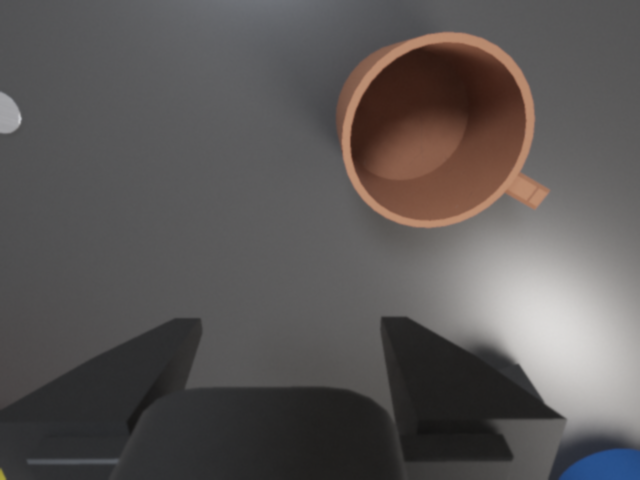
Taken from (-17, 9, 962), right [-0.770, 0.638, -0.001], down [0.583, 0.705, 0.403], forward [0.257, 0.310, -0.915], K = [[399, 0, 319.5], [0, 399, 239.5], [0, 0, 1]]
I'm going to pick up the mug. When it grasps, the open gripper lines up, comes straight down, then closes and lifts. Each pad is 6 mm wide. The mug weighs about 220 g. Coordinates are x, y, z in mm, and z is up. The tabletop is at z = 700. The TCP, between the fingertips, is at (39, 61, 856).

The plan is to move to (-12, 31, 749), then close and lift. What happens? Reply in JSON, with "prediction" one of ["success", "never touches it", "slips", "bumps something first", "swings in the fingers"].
{"prediction": "success"}

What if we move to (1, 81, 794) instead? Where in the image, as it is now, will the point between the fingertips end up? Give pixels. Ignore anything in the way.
(392, 226)

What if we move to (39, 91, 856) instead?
(348, 379)
